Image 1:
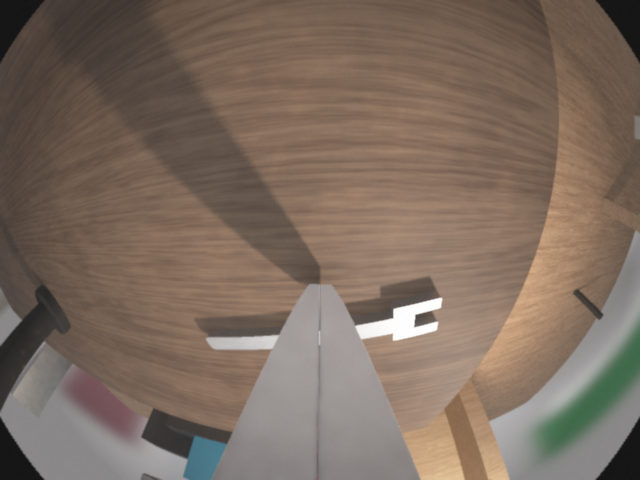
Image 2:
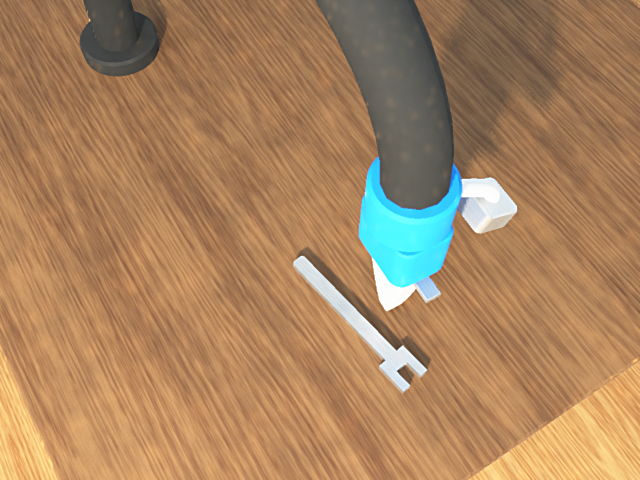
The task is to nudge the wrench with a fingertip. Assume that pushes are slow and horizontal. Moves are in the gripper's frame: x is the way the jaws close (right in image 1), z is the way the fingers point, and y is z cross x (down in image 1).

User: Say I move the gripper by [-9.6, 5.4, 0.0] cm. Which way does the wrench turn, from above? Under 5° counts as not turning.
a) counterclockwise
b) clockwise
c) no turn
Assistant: c

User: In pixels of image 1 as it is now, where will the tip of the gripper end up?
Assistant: [197, 336]
